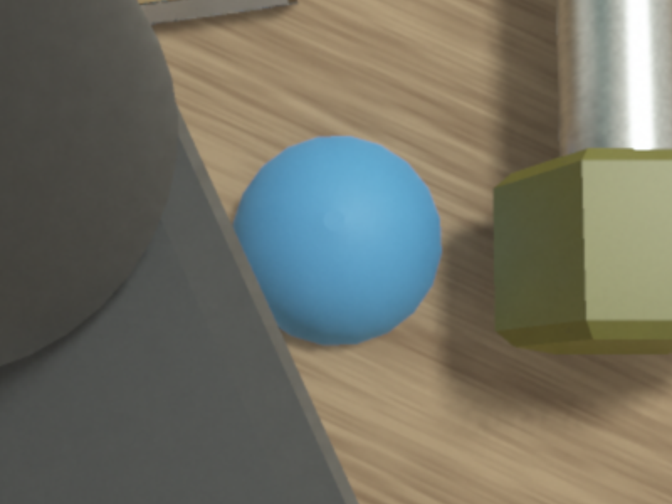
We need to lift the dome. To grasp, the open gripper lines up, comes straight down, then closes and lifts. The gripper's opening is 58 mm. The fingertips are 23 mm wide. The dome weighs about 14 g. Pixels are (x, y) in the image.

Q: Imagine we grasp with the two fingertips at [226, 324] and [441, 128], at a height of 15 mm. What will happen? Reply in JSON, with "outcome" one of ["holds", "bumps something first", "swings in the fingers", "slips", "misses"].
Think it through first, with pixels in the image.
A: Way in: clear.
The fingers overlap it by 7 mm from their tips.
They meet a corner or a slope.
That's too steep for friction to hold.
Answer: {"outcome": "slips"}
